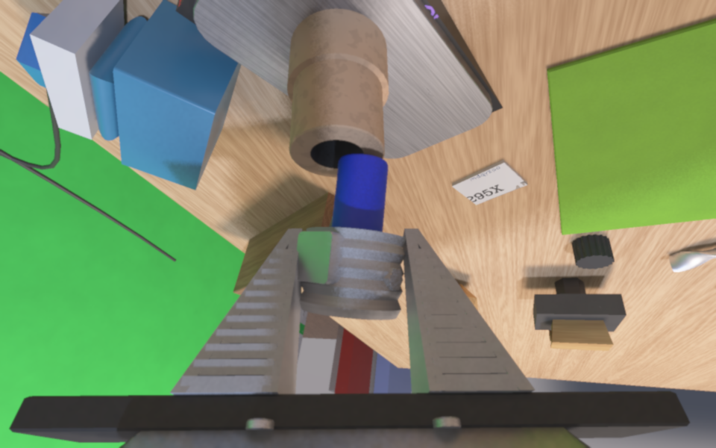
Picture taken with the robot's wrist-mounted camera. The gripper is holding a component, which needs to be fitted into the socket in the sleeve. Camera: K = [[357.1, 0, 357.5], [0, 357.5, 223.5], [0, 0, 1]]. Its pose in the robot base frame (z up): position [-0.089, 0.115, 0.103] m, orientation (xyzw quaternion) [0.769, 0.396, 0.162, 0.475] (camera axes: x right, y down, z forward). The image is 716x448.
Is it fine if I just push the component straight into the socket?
No. Swing the component's rear end 6° right and 13° to the near side, pivoting on its tip. Shift the component 7.8 mm left. Then push it straight in.
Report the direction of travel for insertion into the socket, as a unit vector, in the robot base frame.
[-0.20, 0.00, -0.98]
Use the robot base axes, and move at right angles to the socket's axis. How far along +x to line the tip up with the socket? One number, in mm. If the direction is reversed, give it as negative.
-5.1
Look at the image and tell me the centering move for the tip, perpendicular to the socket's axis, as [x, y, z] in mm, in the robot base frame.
[-5.1, -5.8, 1.1]
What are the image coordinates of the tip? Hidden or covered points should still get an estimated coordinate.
(363, 162)
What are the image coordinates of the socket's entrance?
(337, 155)
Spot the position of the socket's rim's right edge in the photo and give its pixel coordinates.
(364, 155)
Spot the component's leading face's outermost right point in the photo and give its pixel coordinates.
(387, 164)
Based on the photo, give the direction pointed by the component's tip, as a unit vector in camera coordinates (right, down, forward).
[0.10, -0.99, 0.14]
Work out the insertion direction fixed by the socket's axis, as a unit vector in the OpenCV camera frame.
[-0.01, -0.93, 0.36]
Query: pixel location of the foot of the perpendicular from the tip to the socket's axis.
(337, 162)
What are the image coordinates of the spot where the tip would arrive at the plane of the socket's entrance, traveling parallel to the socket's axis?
(363, 155)
